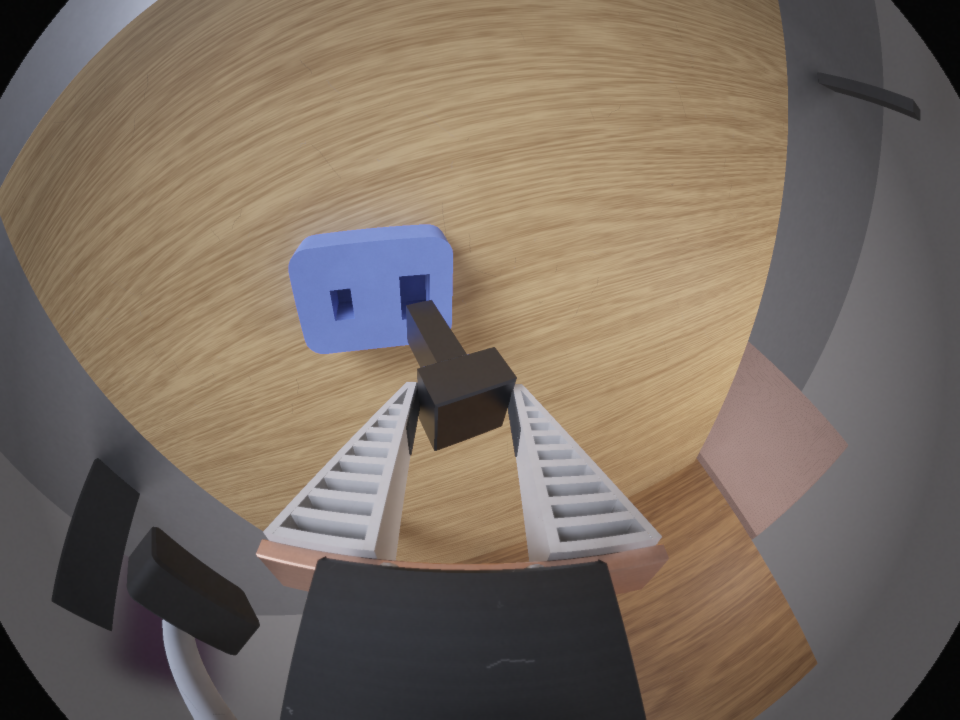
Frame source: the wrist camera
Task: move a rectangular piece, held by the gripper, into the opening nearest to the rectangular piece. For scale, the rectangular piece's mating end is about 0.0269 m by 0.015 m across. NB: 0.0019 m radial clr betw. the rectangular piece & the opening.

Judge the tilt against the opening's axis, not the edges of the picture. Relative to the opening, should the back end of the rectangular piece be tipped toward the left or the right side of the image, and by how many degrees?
Toward the left side, 12.0 degrees
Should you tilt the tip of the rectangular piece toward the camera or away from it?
away
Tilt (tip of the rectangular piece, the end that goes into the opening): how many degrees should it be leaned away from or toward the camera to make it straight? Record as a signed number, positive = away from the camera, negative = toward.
11.0°
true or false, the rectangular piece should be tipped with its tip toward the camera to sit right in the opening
false
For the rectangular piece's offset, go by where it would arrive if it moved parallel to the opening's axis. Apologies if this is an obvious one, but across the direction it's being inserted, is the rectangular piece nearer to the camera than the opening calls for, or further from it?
further
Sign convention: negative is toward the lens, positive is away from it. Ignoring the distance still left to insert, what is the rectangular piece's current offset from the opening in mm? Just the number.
3
